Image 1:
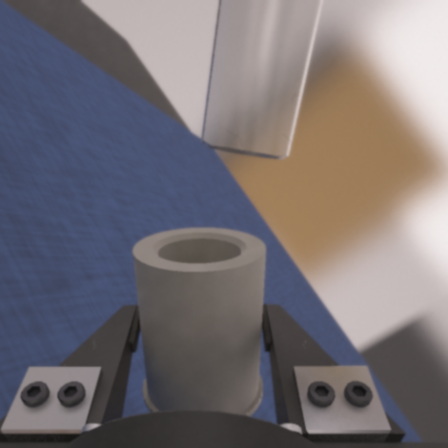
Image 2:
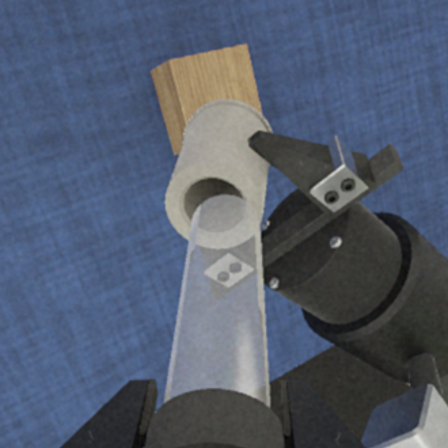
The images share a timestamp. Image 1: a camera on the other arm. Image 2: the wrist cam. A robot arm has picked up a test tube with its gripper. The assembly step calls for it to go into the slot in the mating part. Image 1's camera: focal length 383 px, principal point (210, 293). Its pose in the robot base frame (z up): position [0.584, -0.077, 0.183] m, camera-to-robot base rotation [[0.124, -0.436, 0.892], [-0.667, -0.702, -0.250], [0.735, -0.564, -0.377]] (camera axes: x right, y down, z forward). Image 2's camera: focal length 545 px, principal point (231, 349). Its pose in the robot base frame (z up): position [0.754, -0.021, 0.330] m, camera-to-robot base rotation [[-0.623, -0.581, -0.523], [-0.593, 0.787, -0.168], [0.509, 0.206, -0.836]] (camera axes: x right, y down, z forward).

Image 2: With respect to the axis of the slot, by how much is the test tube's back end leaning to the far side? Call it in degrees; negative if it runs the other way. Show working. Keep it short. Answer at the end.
If it were straight, the test tube would be seen about 35° from end-on
It's seen about 27° from end-on
Its back end leans 35 - 27 = 8° to the near side, so its leading end points to the far side
Final answer: -8
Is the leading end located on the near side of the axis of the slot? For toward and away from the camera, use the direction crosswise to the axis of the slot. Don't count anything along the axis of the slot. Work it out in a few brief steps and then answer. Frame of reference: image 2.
Image 2: leading end at (225, 225), slot at (213, 208)
Image 1: leading end at (243, 152), slot at (199, 246)
Let g be the gap along the axis, d the offset away from image 2's camera, and s the offset to the right in image 2
s ≈ 5.3 mm
In image 2 it looks 4.4 mm out along the axis: 0.55 g + 0.84 d - 0.02 s = 4.4
In image 1 it looks 23.2 mm out along the axis: 0.95 g - 0.17 d - 0.28 s = 23.2
Solving: g = 24.1 mm, d = -10.4 mm
Final answer: yes
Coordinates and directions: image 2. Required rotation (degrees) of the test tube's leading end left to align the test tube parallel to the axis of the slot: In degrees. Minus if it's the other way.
-4
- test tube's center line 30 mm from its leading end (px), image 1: (268, 7)
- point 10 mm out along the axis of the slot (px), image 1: (198, 210)
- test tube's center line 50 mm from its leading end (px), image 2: (221, 316)
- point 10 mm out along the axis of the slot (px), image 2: (210, 223)
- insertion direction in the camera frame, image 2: [0.11, -0.73, 0.68]
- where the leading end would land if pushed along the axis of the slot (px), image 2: (233, 186)
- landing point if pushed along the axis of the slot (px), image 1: (241, 244)
